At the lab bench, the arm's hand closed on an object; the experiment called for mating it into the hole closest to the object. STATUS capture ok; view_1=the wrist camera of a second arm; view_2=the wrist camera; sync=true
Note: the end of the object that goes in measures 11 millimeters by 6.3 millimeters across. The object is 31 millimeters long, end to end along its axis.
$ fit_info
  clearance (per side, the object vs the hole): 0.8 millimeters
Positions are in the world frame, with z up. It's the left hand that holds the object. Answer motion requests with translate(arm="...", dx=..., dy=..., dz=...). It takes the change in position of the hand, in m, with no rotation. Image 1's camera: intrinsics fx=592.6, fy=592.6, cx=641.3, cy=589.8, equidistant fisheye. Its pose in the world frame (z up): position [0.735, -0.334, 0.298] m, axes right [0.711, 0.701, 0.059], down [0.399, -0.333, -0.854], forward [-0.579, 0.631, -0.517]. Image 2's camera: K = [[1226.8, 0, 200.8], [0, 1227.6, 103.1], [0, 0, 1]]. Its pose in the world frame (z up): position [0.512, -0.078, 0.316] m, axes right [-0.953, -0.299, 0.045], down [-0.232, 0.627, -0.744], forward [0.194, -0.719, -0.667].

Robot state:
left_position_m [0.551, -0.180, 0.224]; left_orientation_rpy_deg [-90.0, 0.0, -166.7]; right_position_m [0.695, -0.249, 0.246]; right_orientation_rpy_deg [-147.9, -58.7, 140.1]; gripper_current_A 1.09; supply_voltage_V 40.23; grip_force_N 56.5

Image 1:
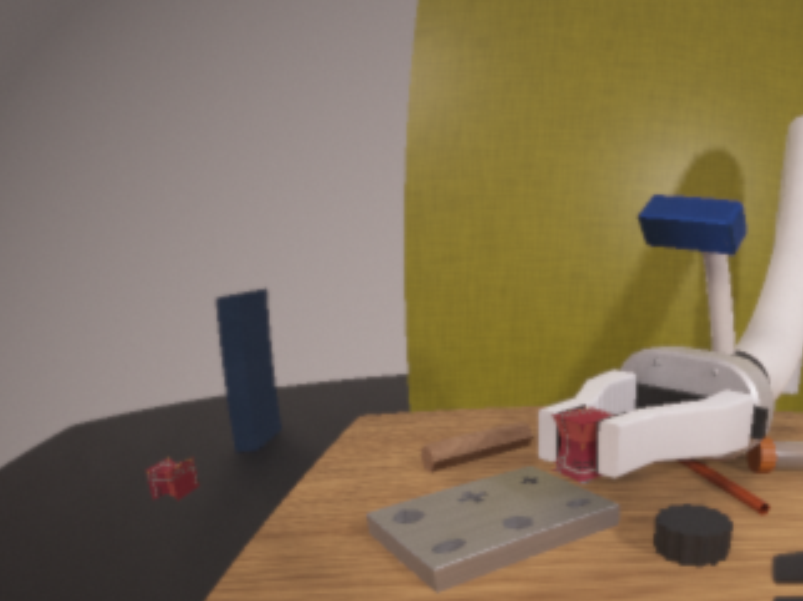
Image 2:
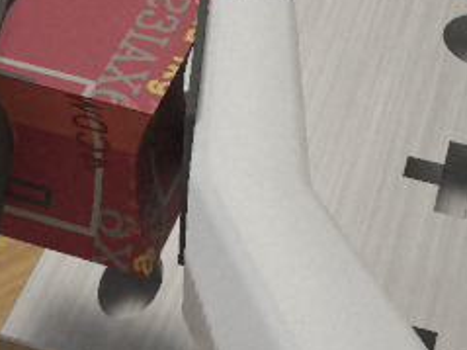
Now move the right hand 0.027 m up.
translate(arm="right", dx=0.000, dy=0.000, dz=0.027)
